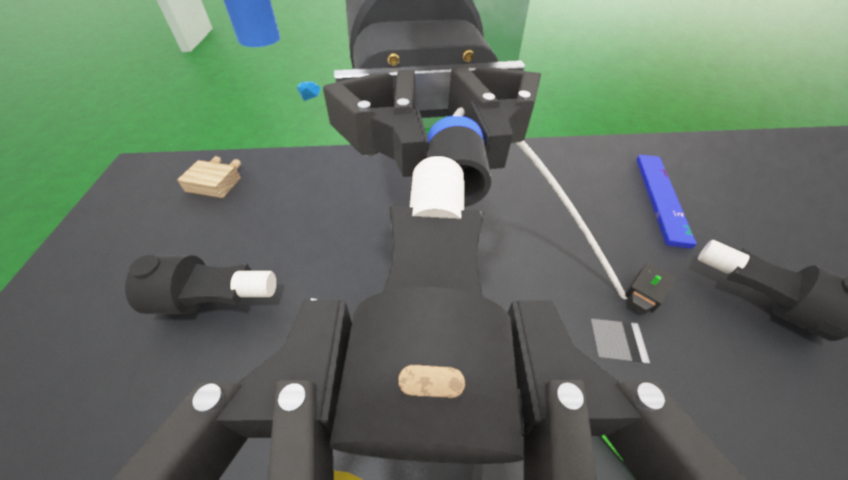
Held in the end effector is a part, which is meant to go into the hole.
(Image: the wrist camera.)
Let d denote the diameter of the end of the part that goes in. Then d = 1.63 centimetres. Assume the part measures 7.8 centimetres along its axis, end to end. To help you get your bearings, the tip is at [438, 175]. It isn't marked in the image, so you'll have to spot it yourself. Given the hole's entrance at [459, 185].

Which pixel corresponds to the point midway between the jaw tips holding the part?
[428, 316]
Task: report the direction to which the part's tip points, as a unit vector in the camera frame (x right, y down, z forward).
[0.05, -0.81, 0.59]
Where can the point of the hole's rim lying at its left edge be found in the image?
[434, 187]
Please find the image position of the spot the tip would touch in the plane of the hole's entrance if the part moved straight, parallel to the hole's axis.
[438, 173]
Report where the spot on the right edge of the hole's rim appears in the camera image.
[485, 182]
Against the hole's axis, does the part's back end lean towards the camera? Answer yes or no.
no
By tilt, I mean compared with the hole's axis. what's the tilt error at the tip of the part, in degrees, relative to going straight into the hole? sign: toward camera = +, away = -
+3°
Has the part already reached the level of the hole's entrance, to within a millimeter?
yes
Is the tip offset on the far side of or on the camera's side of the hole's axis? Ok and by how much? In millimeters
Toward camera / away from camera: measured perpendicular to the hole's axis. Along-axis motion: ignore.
6.0 mm to the camera's side
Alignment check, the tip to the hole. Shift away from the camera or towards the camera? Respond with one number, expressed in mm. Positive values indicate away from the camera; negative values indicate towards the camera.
+6.0
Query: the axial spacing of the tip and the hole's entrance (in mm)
0.9
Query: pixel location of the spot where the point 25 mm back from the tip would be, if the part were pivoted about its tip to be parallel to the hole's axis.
[441, 232]
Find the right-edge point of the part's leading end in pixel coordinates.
[461, 174]
